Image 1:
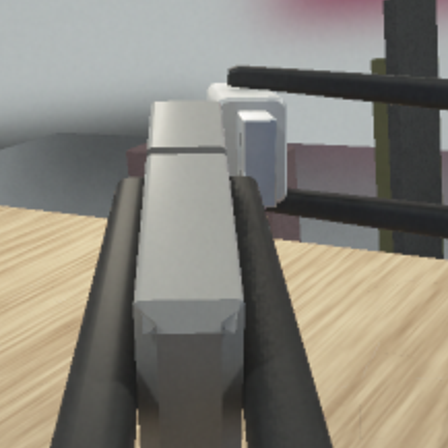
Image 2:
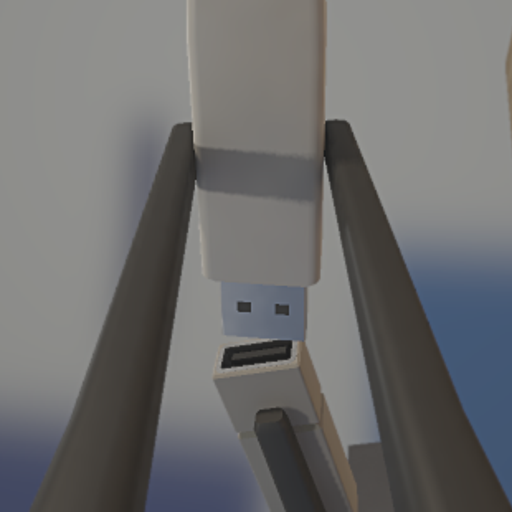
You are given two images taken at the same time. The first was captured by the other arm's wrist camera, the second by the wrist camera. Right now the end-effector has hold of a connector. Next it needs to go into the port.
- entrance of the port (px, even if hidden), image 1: [186, 161]
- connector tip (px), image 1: [260, 164]
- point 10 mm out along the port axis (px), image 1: [186, 128]
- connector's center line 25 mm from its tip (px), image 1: [244, 140]
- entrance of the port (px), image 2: [256, 353]
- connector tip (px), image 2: [265, 328]
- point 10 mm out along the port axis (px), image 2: [238, 307]
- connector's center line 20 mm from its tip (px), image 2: [262, 212]
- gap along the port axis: 13.6 mm
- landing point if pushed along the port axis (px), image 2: [291, 395]
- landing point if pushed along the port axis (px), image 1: [269, 212]
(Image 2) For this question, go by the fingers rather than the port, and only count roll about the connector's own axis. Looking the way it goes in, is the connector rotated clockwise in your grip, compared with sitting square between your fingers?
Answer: Yes
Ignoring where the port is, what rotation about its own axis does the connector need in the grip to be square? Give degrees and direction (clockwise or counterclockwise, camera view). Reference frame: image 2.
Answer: 8° counterclockwise
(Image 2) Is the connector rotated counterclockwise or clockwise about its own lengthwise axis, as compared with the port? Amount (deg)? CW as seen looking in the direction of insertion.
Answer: 0°
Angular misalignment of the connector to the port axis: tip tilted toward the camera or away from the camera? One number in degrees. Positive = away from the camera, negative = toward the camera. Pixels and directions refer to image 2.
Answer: 6
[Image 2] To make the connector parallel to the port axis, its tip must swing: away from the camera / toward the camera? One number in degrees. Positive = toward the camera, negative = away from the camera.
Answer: 6
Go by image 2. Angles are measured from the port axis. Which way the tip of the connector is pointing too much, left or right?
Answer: It points too much to the left.
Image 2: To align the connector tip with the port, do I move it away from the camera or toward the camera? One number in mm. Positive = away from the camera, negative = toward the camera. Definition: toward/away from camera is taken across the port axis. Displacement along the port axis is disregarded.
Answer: 11.6
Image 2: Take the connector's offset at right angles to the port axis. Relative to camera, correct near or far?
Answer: Far
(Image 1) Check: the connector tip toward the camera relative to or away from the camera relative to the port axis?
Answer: away
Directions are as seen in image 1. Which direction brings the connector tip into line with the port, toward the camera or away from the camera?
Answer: toward
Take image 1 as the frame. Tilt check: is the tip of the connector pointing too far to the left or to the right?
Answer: right
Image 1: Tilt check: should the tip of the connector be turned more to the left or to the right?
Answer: left
